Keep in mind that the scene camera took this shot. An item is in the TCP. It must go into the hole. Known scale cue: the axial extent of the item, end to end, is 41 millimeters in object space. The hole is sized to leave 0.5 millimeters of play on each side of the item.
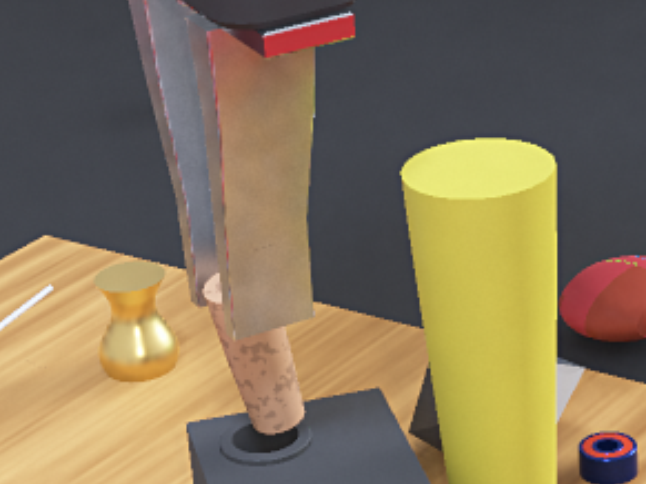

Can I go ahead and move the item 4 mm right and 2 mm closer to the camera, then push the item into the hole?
Not yet. That move goes the wrong way. Tilt the item's upper end 9° right and 6° farther from the camera, pivoting on its leading end. Shift the item 4 mm left and 2 mm closer to the camera. Then slide it straight in.
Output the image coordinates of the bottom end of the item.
[278, 417]
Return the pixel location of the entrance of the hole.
[265, 436]
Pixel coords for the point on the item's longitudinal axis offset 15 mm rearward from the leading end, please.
[263, 368]
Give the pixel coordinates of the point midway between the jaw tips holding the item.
[251, 308]
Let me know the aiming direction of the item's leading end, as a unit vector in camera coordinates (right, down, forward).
[0.24, 0.87, 0.44]
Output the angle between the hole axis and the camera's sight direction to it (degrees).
62
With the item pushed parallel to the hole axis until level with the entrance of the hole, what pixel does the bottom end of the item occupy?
[280, 431]
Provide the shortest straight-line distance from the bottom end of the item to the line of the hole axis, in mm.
4
